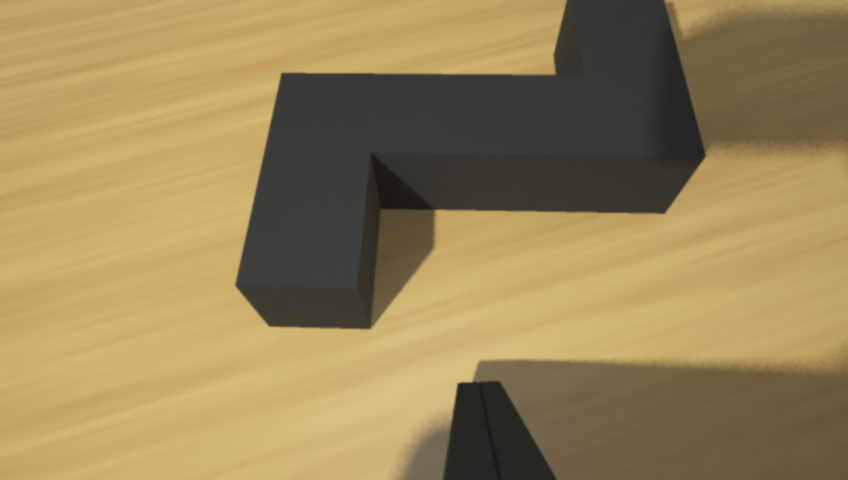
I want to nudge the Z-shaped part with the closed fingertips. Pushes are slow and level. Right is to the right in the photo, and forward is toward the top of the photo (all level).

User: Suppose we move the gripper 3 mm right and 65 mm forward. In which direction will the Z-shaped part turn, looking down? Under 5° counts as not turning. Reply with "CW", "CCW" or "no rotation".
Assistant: no rotation

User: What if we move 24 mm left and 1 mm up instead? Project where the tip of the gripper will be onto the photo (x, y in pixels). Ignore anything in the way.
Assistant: (371, 394)

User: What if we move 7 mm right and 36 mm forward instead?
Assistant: (498, 249)

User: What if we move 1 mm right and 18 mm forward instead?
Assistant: (480, 319)
